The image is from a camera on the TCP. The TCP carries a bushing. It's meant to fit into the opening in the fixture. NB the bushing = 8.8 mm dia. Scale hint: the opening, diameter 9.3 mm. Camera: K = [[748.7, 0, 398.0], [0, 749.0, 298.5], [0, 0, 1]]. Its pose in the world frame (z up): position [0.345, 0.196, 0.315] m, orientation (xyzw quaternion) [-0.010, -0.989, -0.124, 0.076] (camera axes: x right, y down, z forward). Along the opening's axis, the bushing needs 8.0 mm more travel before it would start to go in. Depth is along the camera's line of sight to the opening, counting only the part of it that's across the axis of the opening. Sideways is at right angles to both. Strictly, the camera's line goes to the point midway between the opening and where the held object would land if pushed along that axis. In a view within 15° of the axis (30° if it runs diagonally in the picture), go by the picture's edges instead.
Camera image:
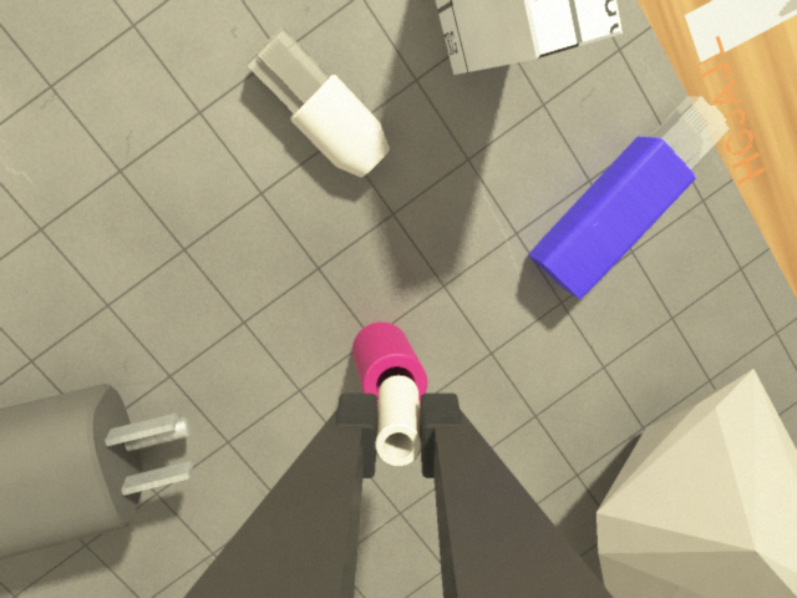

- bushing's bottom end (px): (398, 394)
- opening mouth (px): (395, 385)
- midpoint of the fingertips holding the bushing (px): (398, 417)
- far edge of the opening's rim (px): (403, 402)
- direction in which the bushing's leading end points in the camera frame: [0.00, -0.27, 0.96]
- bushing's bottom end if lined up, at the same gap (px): (401, 398)
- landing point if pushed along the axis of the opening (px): (393, 381)
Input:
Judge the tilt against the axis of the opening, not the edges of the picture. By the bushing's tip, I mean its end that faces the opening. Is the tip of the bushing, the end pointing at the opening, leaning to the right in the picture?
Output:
Yes
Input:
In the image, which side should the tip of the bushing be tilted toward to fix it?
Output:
Left
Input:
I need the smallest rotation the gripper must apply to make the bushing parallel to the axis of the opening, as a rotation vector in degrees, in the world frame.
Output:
[1, -9, 0]
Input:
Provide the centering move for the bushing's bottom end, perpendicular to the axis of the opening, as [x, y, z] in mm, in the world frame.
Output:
[-0.6, 0.9, 0.0]
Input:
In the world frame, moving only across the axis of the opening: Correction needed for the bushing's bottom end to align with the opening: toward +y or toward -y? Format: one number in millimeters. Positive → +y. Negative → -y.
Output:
1
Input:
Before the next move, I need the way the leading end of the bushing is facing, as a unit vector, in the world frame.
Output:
[-0.15, -0.02, -0.99]
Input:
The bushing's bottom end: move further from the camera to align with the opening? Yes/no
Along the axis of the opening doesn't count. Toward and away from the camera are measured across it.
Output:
yes
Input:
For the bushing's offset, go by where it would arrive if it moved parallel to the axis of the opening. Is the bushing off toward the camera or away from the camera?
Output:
toward the camera
